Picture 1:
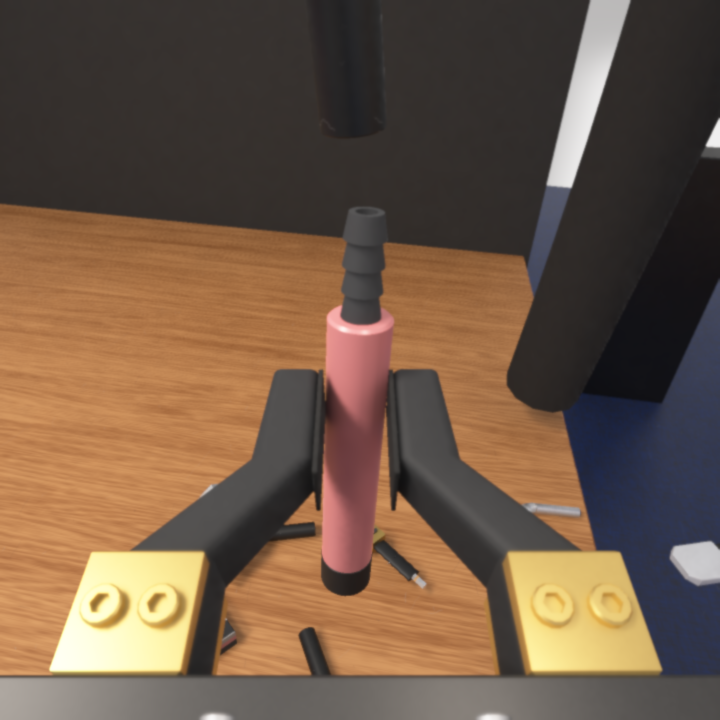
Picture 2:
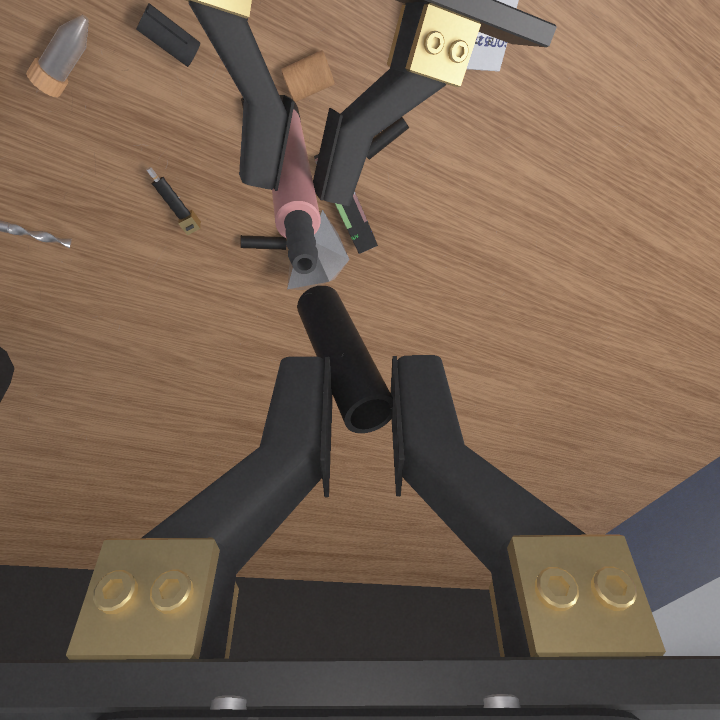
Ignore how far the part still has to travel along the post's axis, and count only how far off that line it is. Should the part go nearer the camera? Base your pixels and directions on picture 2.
Yes

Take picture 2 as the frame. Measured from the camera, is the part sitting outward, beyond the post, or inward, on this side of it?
Outward

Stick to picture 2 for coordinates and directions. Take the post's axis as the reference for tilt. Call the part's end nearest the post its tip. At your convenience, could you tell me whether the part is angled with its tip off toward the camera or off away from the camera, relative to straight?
Away

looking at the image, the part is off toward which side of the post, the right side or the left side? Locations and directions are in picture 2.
the right side

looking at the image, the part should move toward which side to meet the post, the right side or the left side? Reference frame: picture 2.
the left side

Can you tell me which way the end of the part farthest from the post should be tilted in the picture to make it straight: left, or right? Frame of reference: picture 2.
Left

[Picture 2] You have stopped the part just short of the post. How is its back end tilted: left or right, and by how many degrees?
Right, 10°
